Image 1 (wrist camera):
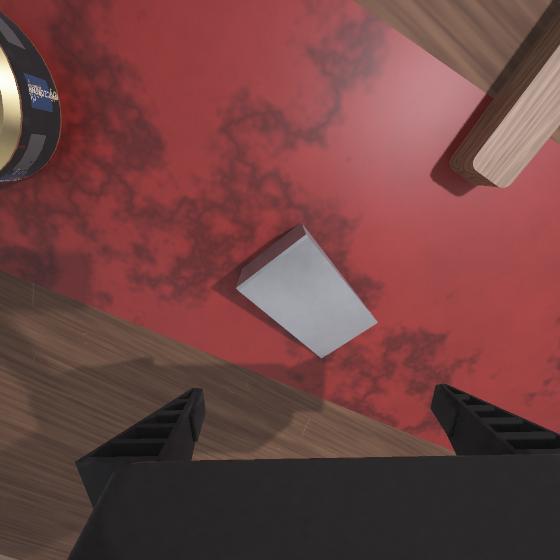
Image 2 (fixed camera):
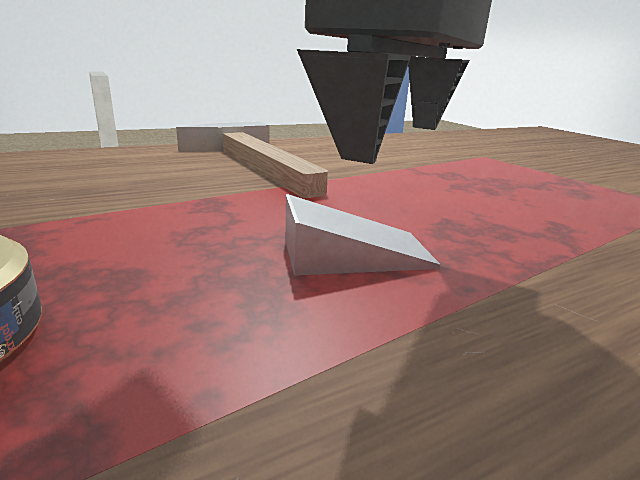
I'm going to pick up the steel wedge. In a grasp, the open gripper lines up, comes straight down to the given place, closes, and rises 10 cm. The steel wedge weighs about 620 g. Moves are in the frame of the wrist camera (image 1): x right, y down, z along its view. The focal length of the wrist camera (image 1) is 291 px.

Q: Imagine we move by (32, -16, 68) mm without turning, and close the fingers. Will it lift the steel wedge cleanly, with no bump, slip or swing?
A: No

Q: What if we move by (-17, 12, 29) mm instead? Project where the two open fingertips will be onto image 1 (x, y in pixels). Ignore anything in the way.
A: (188, 399) and (376, 396)

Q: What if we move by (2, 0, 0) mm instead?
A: (207, 400) and (435, 396)

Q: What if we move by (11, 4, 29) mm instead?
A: (237, 386) and (425, 383)

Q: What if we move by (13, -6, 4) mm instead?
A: (232, 385) and (454, 381)

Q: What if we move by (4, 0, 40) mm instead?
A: (228, 373) and (404, 370)

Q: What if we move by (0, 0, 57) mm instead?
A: (226, 364) and (387, 361)

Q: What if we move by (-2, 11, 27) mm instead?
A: (214, 399) and (404, 396)

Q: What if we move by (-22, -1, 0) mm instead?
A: (159, 398) and (387, 394)
